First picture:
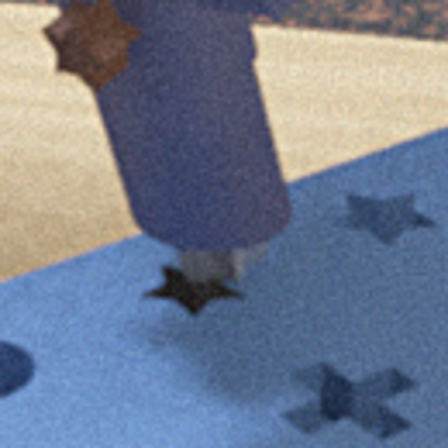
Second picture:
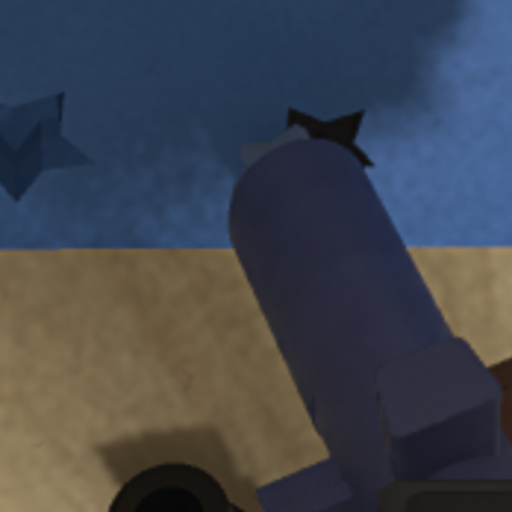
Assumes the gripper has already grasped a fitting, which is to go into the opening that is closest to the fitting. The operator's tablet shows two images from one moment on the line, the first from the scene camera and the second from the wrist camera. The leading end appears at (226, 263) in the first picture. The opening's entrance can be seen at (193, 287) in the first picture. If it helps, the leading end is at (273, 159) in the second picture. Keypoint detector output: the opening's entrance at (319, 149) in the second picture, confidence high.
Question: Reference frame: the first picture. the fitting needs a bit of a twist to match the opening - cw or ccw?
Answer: cw
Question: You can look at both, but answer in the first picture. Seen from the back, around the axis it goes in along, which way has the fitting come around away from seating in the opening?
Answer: Counterclockwise
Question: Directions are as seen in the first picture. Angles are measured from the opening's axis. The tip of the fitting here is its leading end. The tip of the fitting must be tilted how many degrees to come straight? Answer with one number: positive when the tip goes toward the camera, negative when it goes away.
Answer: +4°
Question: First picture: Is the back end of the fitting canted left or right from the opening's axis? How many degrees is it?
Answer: 13° left
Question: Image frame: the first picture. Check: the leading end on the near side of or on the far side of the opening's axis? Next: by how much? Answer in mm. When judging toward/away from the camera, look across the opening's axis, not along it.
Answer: 2 mm to the far side
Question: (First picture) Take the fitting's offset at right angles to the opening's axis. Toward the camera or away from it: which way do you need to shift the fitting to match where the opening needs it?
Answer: Toward
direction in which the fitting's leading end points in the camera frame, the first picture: [0.15, 0.73, 0.67]
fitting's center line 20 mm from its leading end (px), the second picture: (364, 342)
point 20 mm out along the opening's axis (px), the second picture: (362, 322)
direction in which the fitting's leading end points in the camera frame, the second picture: [-0.44, -0.77, 0.46]
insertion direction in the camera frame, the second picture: [-0.26, -0.76, 0.60]
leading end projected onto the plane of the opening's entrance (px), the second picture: (271, 149)
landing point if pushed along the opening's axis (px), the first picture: (226, 274)
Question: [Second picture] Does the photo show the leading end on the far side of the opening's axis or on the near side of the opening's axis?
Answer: near side
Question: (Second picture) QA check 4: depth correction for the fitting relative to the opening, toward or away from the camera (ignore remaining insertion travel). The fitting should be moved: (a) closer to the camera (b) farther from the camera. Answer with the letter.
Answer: b
